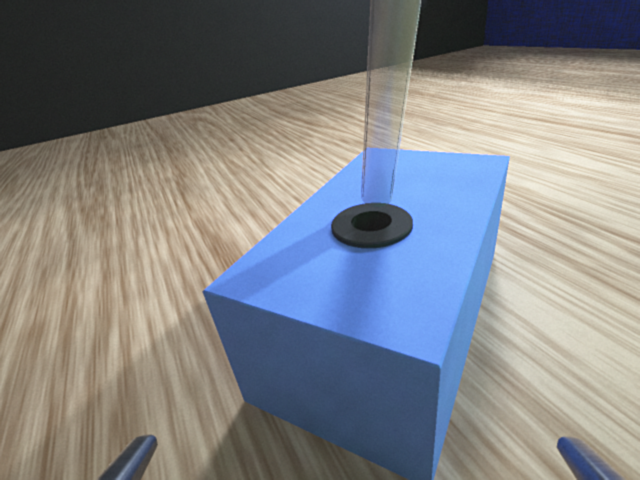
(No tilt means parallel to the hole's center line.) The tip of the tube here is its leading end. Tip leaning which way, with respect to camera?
Away from the camera.
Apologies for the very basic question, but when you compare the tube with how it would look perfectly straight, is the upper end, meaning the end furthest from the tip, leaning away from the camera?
No
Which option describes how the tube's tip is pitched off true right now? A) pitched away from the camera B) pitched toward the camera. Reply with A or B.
A
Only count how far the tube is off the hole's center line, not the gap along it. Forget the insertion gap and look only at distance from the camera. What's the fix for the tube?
Move it toward the camera.
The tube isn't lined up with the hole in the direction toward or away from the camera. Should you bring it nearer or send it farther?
Nearer
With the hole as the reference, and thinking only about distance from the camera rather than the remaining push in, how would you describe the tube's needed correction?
Closer to the camera
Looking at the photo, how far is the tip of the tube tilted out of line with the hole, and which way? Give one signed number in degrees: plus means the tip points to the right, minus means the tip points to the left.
-6°
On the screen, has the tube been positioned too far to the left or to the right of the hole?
It has been positioned too far to the right.
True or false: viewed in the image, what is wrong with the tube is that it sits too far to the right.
True
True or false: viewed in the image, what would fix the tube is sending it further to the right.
False
